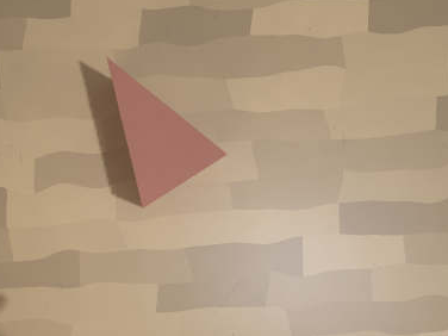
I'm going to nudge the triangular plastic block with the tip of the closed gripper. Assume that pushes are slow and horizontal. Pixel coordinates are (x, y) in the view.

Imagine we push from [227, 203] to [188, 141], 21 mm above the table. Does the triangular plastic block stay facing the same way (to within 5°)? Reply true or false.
false
